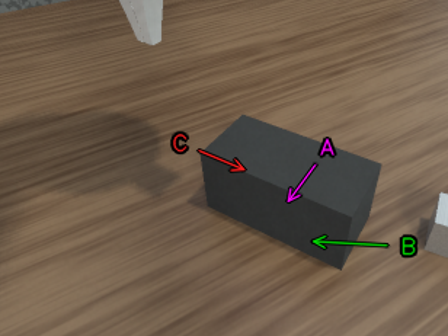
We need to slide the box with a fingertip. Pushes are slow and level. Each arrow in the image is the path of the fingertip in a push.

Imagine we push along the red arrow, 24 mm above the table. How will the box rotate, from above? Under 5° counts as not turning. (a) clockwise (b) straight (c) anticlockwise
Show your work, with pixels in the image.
The push goes from [198, 150] to [243, 169].
In the image, it goes mostly right.
The center of mass is at [288, 186].
The push's line passes through the center of mass.
Pushing right, through the center of mass, slides it with almost no turn.
Answer: b
